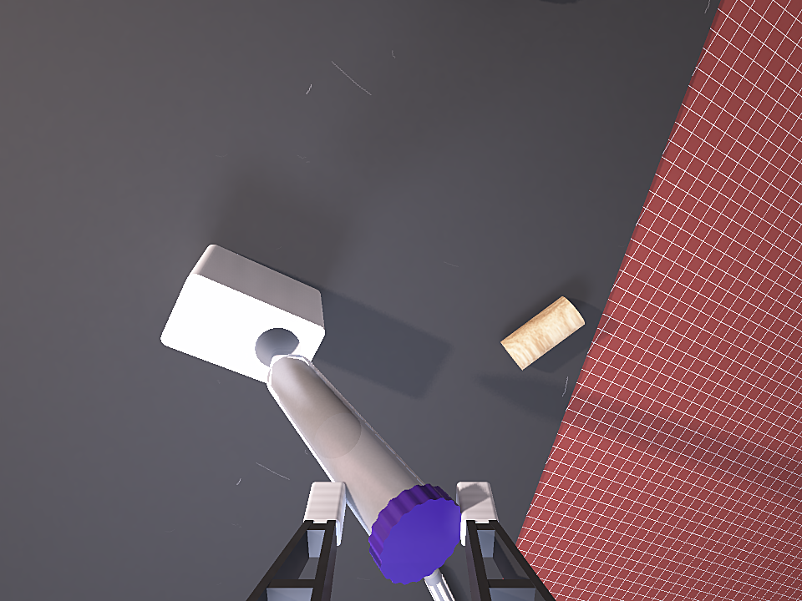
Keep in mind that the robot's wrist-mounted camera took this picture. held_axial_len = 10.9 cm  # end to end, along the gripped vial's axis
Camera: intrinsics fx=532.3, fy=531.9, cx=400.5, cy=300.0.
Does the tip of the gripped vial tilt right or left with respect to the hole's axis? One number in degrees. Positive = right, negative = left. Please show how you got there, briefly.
Tip at (277, 360)
50 mm back along its center line: (325, 419)
If it were straight, that would be at (270, 430)
The difference has a component of 53.7 px right
At about 3.21 px/mm, that's 53.7 / 3.21 = 16.7 mm
Its tail end leans asin(16.7 / 50) = 20° that way, so its tip points left
=> -20
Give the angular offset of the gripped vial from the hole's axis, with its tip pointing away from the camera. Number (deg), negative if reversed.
+3
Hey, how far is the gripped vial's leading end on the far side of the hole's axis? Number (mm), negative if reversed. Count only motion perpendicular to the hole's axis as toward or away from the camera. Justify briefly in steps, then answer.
Tip at (277, 360), hole at (278, 348)
Gap along the axis ≈ 23.5 mm
Pushed straight in, it lands at (279, 336)
Its miss has a component of 11.9 px closer to the camera
Scale that way ≈ 2.08 px/mm
Offset = 11.9 / 2.08 = 5.7 mm
=> -5.7
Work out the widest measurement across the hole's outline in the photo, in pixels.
46
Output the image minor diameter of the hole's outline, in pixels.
41
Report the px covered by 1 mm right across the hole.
2.3
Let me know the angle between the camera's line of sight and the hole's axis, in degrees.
25
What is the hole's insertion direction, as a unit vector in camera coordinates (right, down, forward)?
[-0.18, -0.33, 0.93]
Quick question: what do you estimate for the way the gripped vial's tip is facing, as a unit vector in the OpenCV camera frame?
[-0.50, -0.29, 0.81]
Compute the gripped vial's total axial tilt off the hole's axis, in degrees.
20
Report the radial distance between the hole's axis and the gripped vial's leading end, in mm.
5.7
